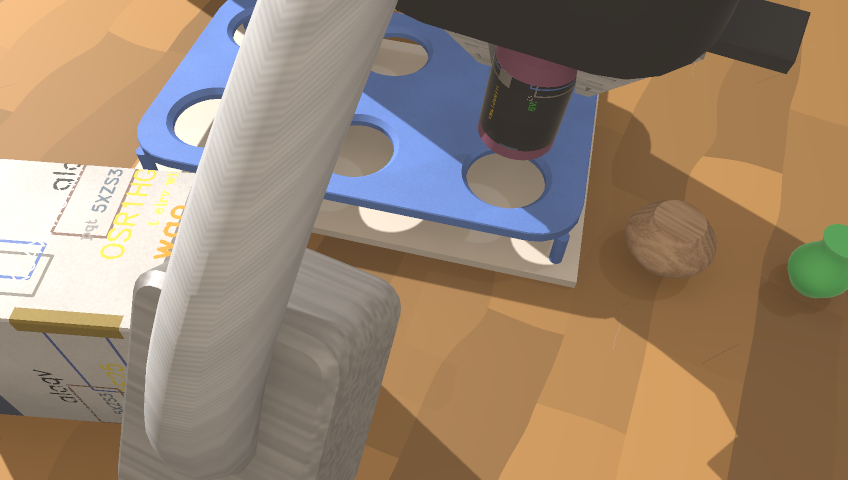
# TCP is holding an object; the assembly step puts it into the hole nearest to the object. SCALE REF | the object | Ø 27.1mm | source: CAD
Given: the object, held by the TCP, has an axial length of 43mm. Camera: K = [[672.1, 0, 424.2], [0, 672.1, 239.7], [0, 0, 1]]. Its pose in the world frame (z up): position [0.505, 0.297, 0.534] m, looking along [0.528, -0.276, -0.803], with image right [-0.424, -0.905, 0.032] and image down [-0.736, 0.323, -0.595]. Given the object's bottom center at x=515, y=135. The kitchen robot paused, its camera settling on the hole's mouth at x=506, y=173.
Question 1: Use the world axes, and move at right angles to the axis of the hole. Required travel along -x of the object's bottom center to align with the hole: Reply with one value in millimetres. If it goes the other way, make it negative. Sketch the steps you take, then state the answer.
Move right ≈ -0.2 mm, along [-0.61, -0.79, 0.00]
Move farther from the camera ≈ -1.2 mm, along [0.79, -0.61, 0.00]
x: -0.2 × -0.61 + -1.2 × 0.79 = -0.8 mm
Answer: 0.8
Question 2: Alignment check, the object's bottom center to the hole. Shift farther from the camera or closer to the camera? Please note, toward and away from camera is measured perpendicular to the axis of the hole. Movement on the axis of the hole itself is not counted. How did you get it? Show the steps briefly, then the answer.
Bottom at x=515, y=135, hole at x=506, y=173
Gap along the axis ≈ 19.0 mm
Pushed straight in, it lands at x=507, y=171
Its miss has a component of 2.3 px farther from the camera
Scale that way ≈ 1.97 px/mm
Offset = 2.3 / 1.97 = 1.2 mm
Answer: Closer
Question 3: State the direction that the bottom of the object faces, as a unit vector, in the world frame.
[0.05, 0.05, -1.00]
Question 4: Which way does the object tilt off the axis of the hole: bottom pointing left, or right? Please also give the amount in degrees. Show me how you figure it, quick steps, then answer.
Bottom at x=515, y=135
30 mm back along its center line: x=535, y=68
If it were straight, that would be at x=528, y=66
The difference has a component of 7.2 px right
At about 3.2 px/mm, that's 7.2 / 3.2 = 2.2 mm
Its back end leans asin(2.2 / 30) = 4° that way, so its bottom points left
Answer: 4° left
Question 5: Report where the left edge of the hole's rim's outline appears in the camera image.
x=467, y=166
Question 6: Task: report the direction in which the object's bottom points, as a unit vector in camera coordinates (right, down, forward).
[-0.10, 0.57, 0.82]
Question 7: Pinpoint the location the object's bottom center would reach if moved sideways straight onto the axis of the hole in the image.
x=513, y=137
